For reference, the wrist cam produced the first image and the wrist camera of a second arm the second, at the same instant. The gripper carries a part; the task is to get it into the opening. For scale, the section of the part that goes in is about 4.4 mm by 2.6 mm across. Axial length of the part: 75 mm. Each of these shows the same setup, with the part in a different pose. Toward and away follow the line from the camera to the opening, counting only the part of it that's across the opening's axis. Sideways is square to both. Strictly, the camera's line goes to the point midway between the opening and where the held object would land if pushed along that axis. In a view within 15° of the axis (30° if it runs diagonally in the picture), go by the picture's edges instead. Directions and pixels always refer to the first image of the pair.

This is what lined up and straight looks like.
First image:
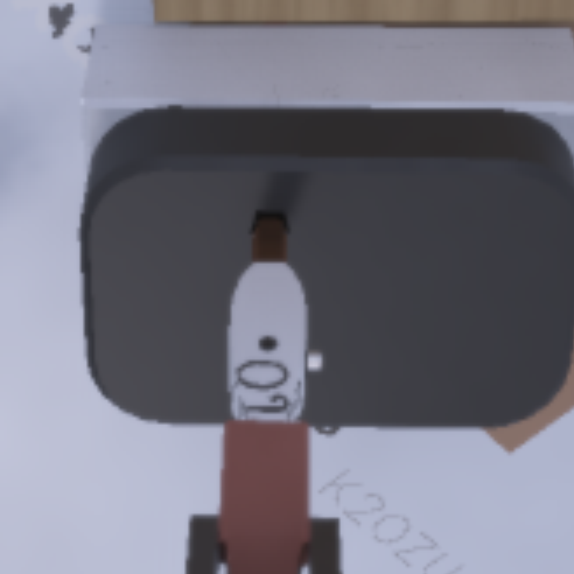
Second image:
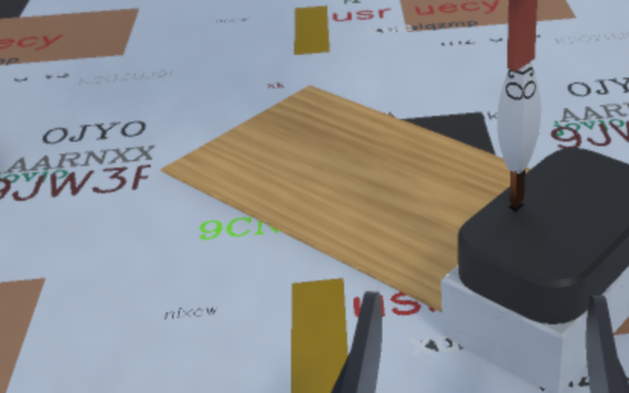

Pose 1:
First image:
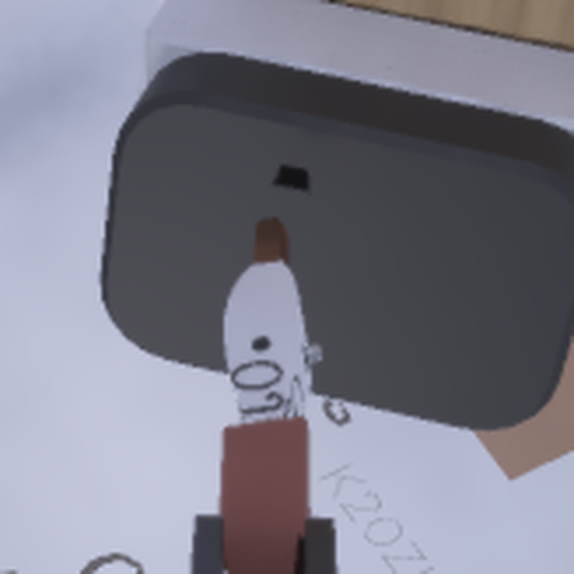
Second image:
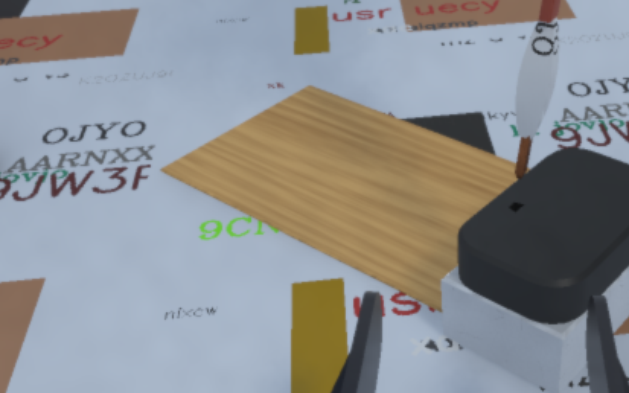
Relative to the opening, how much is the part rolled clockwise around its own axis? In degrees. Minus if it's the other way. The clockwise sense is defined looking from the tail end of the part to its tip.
-18
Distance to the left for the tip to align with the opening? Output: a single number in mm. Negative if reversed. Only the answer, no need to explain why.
-0.4
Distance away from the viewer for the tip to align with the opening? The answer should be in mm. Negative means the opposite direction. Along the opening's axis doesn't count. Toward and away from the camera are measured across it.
-1.4

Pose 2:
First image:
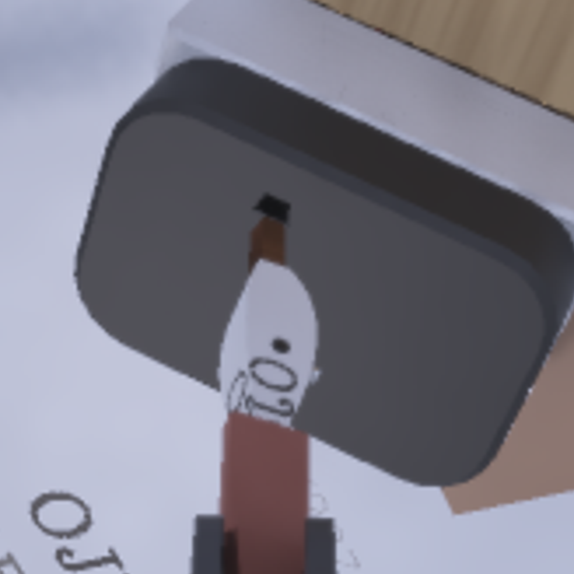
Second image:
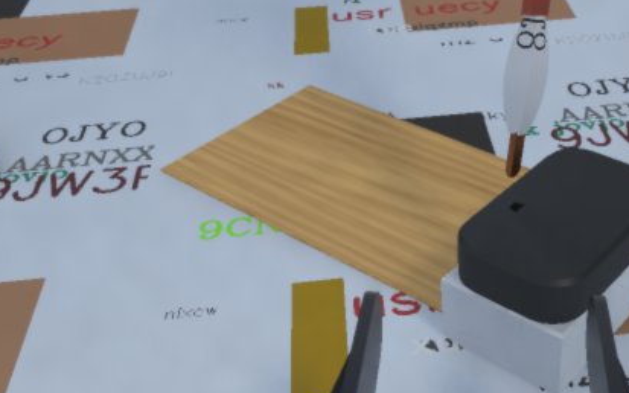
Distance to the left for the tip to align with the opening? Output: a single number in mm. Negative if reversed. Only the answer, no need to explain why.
0.8
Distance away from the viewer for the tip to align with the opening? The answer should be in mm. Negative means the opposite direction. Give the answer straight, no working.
3.4

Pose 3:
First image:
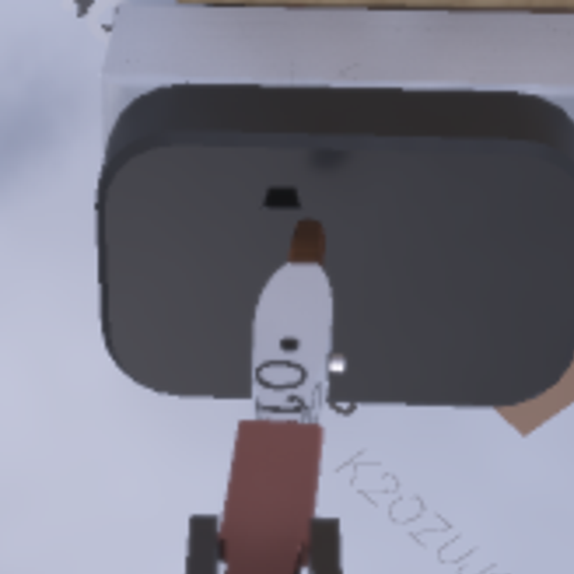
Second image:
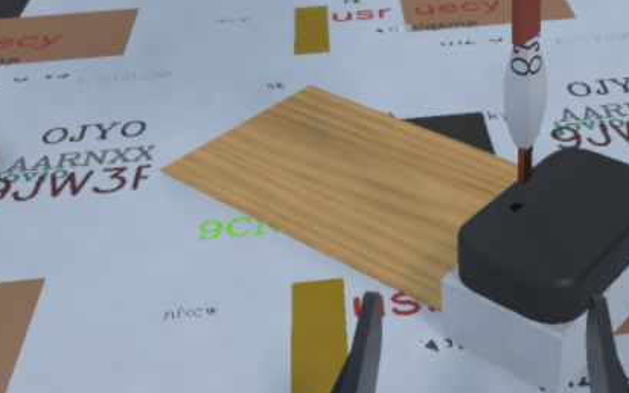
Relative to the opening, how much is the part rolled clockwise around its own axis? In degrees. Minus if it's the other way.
0
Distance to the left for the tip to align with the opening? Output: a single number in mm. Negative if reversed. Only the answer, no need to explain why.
3.8
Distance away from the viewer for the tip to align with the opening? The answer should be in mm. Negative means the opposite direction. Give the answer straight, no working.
0.1
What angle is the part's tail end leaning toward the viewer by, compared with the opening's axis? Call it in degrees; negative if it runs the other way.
0
